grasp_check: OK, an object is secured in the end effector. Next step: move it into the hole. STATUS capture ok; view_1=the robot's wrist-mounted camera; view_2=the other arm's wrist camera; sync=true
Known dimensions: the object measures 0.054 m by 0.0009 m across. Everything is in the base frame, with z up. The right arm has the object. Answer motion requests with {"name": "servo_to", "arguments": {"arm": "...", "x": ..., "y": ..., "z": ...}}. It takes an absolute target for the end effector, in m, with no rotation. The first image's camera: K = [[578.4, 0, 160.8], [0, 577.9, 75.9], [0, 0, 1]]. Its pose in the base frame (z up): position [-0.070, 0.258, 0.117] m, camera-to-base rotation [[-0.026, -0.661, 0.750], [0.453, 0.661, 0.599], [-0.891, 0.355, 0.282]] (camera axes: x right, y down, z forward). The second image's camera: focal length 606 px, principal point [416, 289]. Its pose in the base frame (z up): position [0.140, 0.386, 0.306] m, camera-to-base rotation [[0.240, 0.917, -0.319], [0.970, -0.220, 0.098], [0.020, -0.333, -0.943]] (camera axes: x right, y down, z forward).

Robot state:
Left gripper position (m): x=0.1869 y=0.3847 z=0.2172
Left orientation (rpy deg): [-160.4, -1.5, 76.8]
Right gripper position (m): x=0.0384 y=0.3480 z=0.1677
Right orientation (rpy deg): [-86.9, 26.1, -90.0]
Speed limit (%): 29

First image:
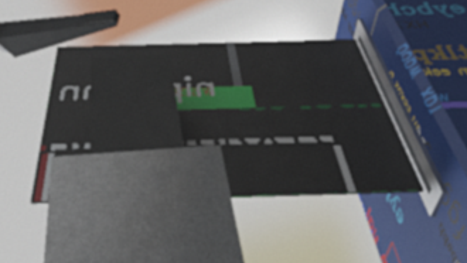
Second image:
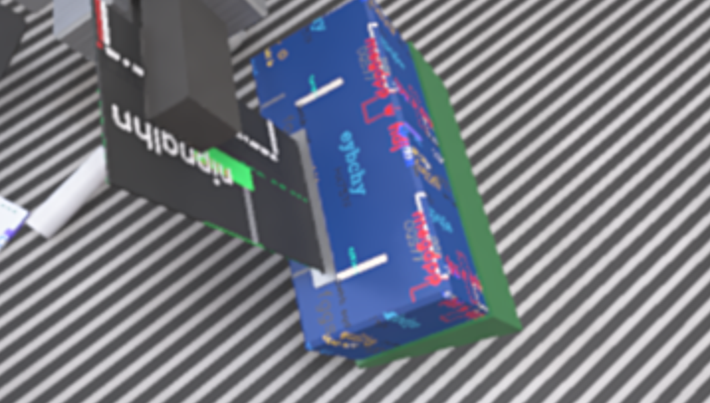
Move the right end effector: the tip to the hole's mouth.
{"name": "servo_to", "arguments": {"arm": "right", "x": 0.0384, "y": 0.3481, "z": 0.1666}}
